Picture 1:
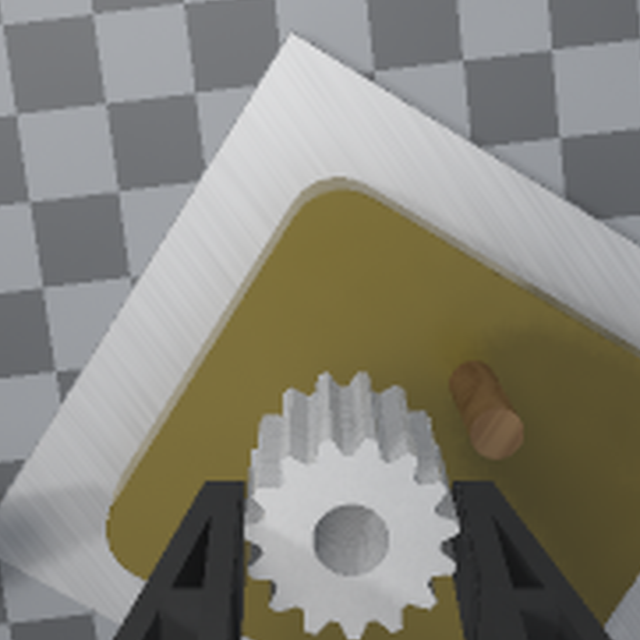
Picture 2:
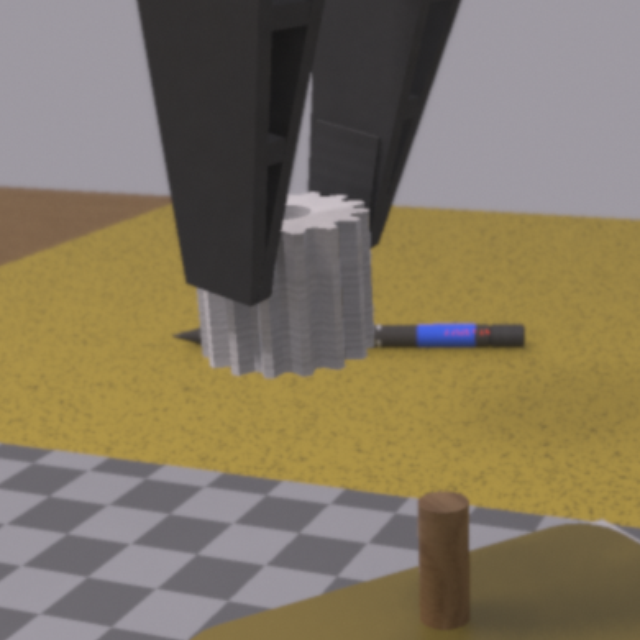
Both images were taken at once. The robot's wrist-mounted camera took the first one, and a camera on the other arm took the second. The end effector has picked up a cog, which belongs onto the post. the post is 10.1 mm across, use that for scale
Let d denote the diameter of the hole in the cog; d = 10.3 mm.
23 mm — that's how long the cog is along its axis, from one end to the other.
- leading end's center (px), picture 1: (345, 461)
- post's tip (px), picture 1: (497, 433)
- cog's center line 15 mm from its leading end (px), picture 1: (348, 509)
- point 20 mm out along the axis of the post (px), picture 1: (520, 481)
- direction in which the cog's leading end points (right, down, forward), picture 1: [0.02, -0.15, 0.99]
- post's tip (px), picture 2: (443, 501)
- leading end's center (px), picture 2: (289, 347)
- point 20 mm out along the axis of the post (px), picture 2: (441, 405)
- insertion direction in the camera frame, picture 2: [0.02, 0.95, 0.31]
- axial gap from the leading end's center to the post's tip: 39.0 mm
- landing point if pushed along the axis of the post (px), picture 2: (300, 555)
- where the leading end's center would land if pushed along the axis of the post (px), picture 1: (330, 369)
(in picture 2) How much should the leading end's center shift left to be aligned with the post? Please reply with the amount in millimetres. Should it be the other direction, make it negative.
-27.0
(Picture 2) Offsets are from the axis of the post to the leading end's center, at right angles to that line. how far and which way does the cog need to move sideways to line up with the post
27.0 mm right
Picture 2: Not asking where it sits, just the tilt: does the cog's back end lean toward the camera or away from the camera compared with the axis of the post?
toward
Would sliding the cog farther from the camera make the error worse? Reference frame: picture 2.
No
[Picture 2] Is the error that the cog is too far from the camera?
No
